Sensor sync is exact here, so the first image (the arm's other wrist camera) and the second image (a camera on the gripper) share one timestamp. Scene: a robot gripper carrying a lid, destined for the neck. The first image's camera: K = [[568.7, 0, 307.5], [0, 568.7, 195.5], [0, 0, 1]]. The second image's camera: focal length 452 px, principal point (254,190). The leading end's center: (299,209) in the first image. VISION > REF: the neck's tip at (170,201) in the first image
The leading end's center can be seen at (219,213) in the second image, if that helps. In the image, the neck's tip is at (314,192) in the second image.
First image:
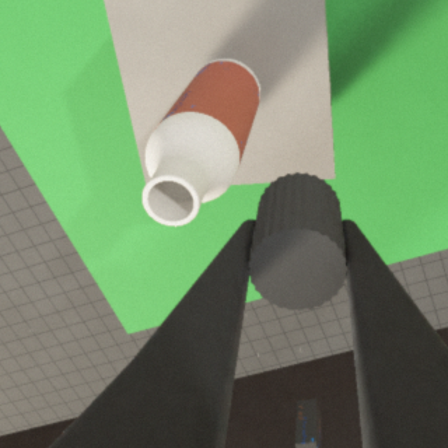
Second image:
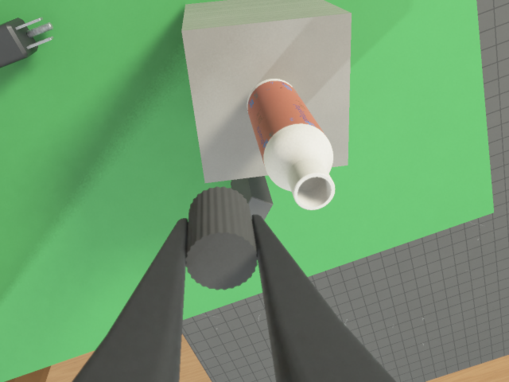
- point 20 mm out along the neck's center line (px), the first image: (150,241)
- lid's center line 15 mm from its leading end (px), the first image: (298,241)
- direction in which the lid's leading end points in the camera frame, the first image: [0.00, -0.45, 0.89]
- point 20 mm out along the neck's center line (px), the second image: (329,222)
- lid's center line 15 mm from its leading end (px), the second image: (220,239)
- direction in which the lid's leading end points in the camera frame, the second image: [-0.09, -0.48, 0.87]
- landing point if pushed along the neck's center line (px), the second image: (218,202)
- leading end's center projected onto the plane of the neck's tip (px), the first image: (300,196)
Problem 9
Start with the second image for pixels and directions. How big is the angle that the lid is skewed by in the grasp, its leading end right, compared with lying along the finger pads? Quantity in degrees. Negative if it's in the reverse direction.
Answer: 0
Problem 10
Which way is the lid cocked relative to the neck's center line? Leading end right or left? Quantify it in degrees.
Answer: 1° right
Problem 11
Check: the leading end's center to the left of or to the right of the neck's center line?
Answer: left
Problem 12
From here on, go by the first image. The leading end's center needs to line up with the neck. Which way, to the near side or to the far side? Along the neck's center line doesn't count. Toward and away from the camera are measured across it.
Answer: far side
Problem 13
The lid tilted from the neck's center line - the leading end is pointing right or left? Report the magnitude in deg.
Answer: 1° left
